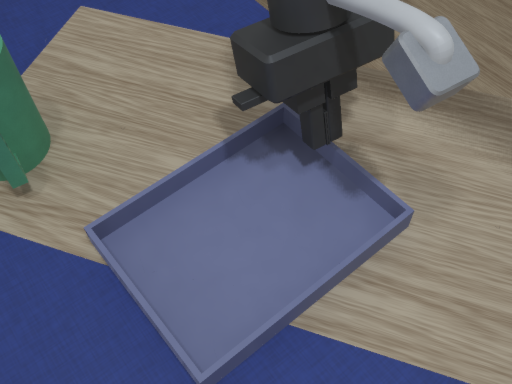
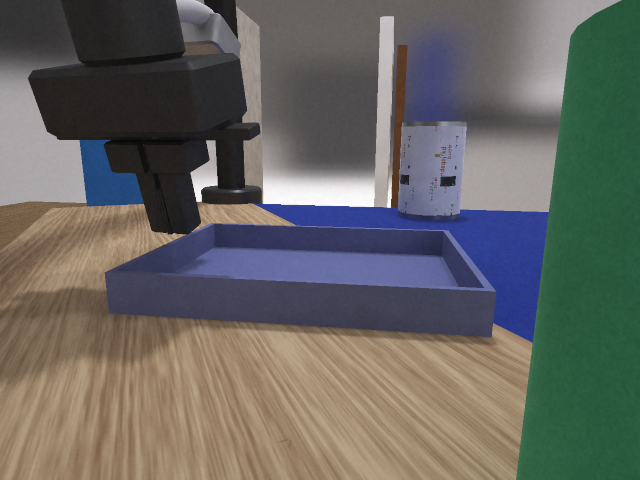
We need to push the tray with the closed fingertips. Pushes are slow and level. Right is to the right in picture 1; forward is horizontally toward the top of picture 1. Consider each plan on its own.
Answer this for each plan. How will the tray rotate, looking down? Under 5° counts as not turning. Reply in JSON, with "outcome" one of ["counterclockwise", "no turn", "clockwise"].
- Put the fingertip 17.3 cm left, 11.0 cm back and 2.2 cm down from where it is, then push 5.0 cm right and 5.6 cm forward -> {"outcome": "clockwise"}
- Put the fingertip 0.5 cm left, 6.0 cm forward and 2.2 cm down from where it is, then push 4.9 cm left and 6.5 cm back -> {"outcome": "counterclockwise"}
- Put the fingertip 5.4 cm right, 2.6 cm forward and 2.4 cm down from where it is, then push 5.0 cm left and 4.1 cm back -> {"outcome": "no turn"}
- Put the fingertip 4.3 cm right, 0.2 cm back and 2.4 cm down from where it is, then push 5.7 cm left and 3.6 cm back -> {"outcome": "no turn"}
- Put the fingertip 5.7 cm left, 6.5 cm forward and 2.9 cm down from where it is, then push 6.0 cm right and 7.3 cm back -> {"outcome": "clockwise"}
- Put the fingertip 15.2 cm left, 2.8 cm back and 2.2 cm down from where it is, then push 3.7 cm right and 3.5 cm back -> {"outcome": "counterclockwise"}
